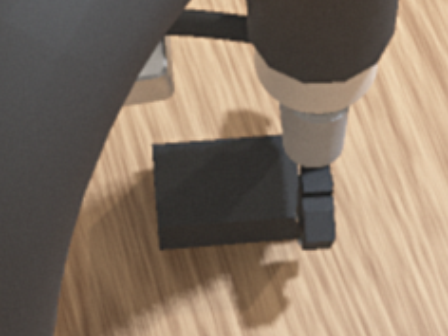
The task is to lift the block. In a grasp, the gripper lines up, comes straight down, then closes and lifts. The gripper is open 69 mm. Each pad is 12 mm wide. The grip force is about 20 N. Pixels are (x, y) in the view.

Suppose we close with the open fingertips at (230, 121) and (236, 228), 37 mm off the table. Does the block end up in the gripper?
No
